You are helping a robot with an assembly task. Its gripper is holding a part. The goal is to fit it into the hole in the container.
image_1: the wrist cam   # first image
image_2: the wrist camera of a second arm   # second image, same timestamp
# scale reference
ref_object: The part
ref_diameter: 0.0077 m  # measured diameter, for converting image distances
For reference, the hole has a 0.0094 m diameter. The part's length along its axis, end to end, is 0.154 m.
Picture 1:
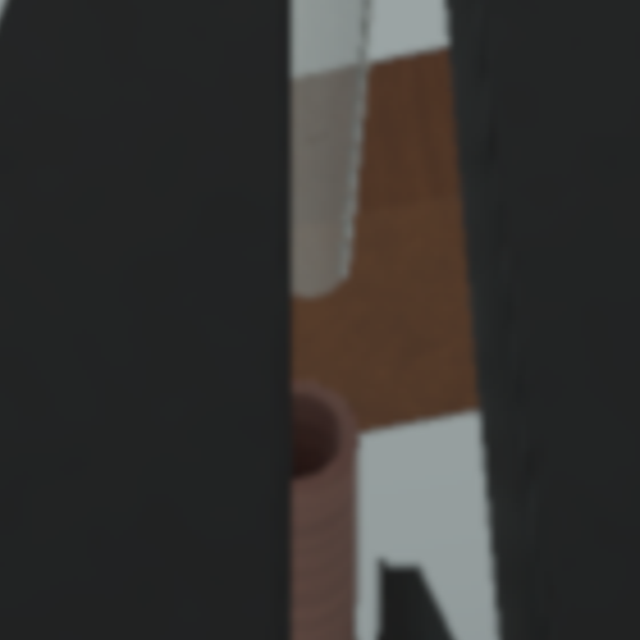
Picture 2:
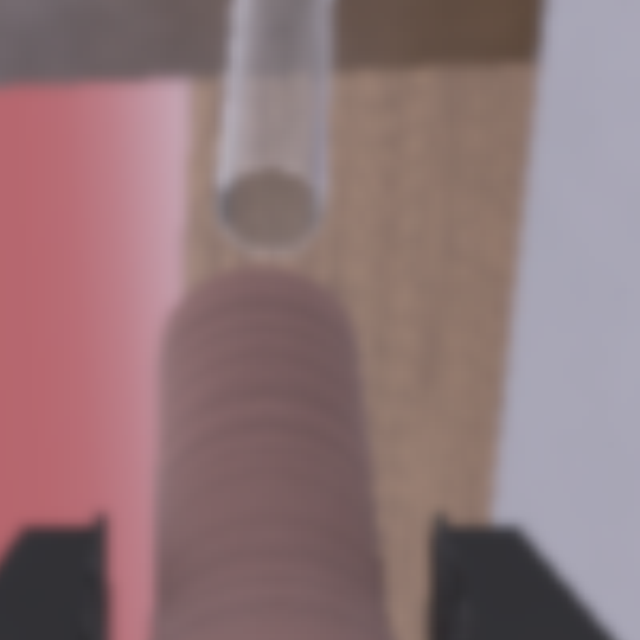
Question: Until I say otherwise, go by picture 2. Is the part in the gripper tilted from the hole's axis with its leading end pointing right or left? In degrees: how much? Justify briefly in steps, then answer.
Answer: Leading end at (270, 209)
30 mm back along its center line: (281, 25)
If it were straight, that would be at (261, 45)
The difference has a component of 21.5 px right
At about 12.64 px/mm, that's 21.5 / 12.64 = 1.7 mm
Its tail end leans asin(1.7 / 30) = 3° that way, so its leading end points left
Answer: Left, 3°
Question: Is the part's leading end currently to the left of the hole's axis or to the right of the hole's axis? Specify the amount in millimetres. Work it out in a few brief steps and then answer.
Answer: Leading end at (270, 209), hole at (258, 353)
Gap along the axis ≈ 23.0 mm
Pushed straight in, it lands at (278, 366)
Its miss has a component of 19.4 px right
Scale that way ≈ 15.85 px/mm
Offset = 19.4 / 15.85 = 1.2 mm
Answer: Right, 1.2 mm
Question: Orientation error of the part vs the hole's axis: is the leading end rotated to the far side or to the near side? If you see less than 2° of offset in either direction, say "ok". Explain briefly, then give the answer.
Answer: Leading end at (270, 209)
30 mm back along its center line: (281, 25)
If it were straight, that would be at (261, 45)
The difference has a component of 19.3 px to the near side
At about 11.82 px/mm, that's 19.3 / 11.82 = 1.6 mm
Its tail end leans asin(1.6 / 30) = 3° that way, so its leading end points to the far side
Answer: Far side
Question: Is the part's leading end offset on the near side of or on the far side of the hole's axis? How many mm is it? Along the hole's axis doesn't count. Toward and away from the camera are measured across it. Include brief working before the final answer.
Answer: Picture 2: leading end at (270, 209), hole at (258, 353)
Picture 1: leading end at (306, 259), hole at (294, 434)
Let g be the gap along the axis, d the offset away from picture 2's camera, and s the offset to the right in picture 2
s ≈ 1.2 mm
In picture 2 it looks 10.1 mm out along the axis: 0.48 g - 0.88 d + 0.01 s = 10.1
In picture 1 it looks 14.4 mm out along the axis: 0.59 g + 0.8 d - 0.05 s = 14.4
Solving: g = 23.0 mm, d = 1.1 mm
Answer: Far side, 1.1 mm
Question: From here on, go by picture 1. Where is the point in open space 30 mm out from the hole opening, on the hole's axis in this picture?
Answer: (292, 214)
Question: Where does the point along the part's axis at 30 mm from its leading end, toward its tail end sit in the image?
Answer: (324, 27)
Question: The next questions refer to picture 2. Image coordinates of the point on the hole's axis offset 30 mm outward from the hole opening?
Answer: (250, 155)
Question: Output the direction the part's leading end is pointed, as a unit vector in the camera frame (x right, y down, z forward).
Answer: [-0.05, 0.55, -0.83]
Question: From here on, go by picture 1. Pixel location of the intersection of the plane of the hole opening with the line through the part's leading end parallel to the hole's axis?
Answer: (307, 426)
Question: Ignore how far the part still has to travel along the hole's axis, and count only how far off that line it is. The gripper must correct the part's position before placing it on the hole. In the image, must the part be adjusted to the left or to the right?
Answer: To the left
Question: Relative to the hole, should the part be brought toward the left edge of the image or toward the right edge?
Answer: It should be brought toward the left edge.
